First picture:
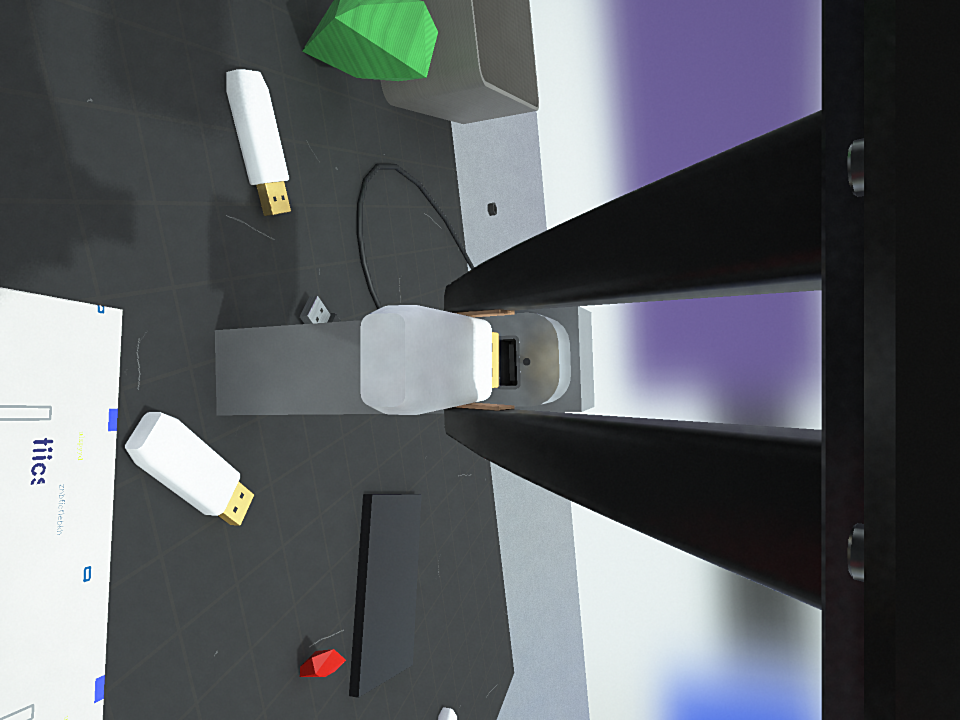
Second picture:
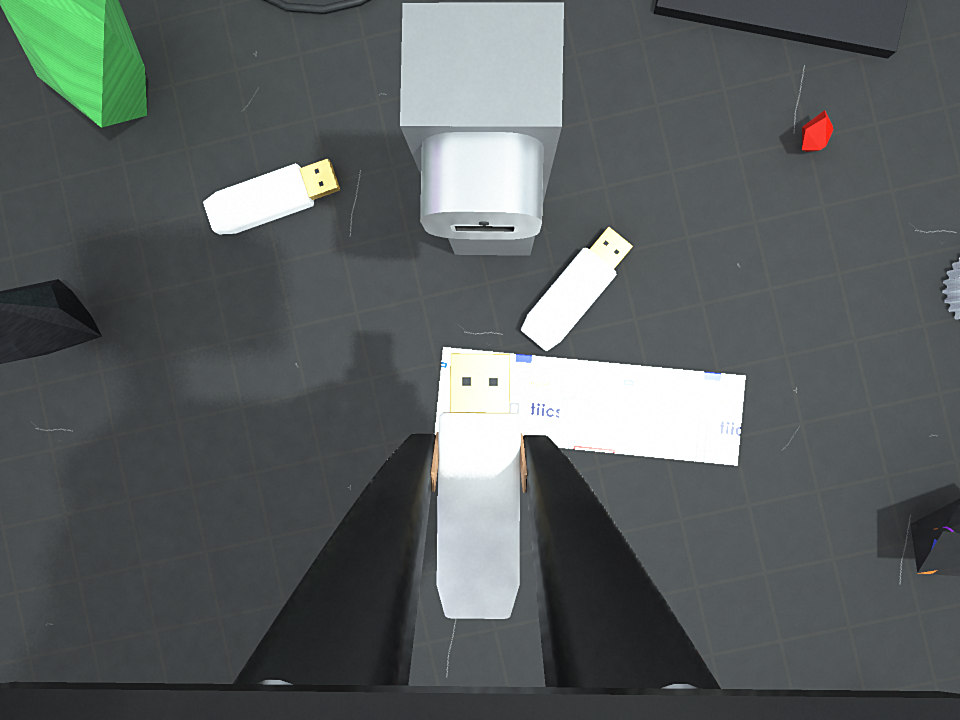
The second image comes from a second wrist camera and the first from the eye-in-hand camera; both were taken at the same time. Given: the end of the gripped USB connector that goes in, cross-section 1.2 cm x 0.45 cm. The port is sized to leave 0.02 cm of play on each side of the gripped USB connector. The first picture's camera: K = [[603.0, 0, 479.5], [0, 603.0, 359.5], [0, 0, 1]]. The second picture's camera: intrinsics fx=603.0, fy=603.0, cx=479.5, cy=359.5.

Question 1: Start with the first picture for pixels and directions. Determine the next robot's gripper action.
Tilt the gripped USB connector's back end 2° away from the viewer, pivoting on its leading end. Twist it 2° anticlockwise, as seen from its back end. Move the gripped USB connector 0.5 mm toward the bottom of the picture and 3.8 mm away from the viewer. Then guide it straight in.
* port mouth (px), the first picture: (507, 362)
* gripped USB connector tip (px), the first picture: (488, 359)
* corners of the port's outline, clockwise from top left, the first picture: (498, 339), (515, 338), (517, 385), (499, 386)
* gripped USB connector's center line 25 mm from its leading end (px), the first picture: (449, 359)
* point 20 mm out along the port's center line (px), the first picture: (482, 362)
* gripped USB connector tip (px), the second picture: (480, 354)
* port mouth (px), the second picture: (484, 228)
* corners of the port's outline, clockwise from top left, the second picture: (454, 225), (514, 226), (514, 231), (456, 230)
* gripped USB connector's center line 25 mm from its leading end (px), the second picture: (479, 477)
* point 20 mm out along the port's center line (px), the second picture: (482, 323)
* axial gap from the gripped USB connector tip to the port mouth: 26.5 mm
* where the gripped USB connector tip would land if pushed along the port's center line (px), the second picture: (482, 224)
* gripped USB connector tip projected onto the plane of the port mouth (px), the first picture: (521, 360)

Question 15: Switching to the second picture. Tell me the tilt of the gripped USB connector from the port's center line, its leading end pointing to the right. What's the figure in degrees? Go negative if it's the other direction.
-1
